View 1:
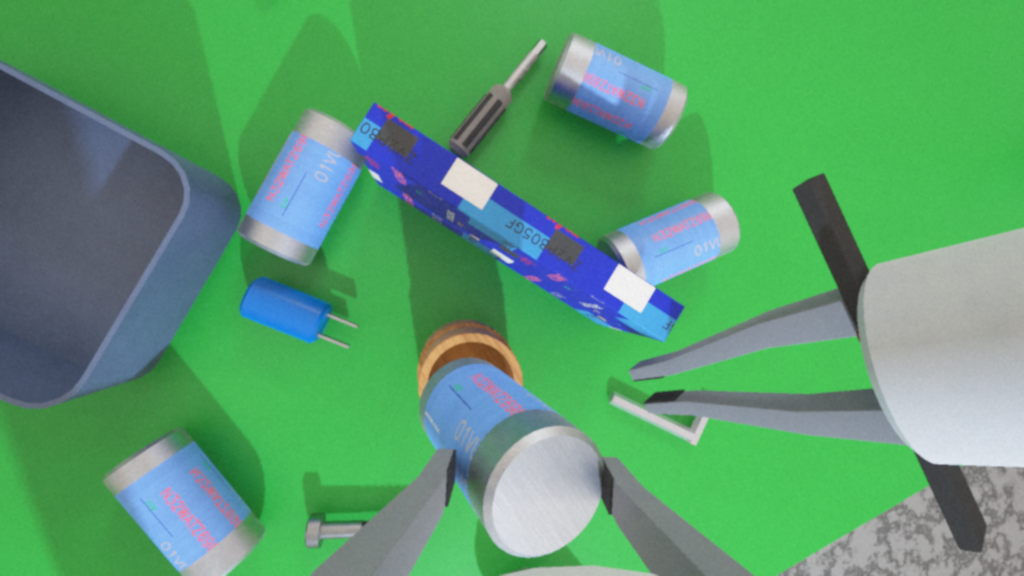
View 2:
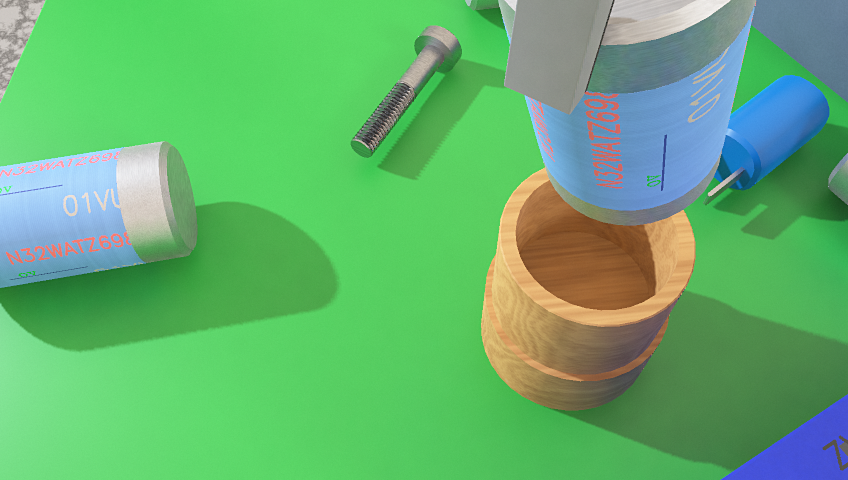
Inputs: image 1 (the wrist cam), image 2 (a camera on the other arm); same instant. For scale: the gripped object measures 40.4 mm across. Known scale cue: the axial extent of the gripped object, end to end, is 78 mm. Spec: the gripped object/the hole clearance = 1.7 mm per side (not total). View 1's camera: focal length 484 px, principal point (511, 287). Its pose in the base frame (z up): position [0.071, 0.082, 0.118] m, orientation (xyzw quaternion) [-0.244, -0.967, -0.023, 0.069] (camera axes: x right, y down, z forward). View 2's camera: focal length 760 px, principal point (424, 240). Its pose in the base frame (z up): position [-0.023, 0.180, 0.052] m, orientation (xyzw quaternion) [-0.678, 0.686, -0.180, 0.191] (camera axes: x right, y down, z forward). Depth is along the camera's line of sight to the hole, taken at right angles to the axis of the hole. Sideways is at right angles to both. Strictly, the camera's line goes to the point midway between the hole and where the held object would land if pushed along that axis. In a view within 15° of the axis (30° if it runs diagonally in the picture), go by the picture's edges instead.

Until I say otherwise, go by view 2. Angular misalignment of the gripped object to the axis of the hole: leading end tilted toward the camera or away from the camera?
Away

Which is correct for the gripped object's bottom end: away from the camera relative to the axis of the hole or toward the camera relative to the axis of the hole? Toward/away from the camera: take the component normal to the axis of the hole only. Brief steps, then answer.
View 2: leading end at (629, 148), hole at (596, 236)
View 1: leading end at (463, 401), hole at (471, 385)
Let g be the gap along the axis, d the offset away from view 2's camera, and s the offset to the right in view 2
s ≈ 0.4 mm
In view 2 it looks 22.3 mm out along the axis: 0.54 g + 0.84 d = 22.3
In view 1 it looks -5.3 mm across the axis (right is positive): -0.98 d + 0.19 s = -5.3
Solving: g = 32.8 mm, d = 5.5 mm
Final answer: Away

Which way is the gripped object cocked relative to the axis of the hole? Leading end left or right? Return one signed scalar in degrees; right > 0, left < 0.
9
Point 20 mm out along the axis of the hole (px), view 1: (474, 394)
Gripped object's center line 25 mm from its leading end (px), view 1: (484, 424)
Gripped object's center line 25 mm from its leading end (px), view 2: (628, 95)
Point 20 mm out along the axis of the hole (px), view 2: (611, 195)
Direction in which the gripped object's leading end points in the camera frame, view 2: [0.26, 0.32, 0.91]
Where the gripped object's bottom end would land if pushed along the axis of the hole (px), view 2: (603, 221)
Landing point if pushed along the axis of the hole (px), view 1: (460, 385)

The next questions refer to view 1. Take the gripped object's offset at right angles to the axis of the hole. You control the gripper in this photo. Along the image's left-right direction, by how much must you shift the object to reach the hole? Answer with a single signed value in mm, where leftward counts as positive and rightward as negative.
-5.5 mm
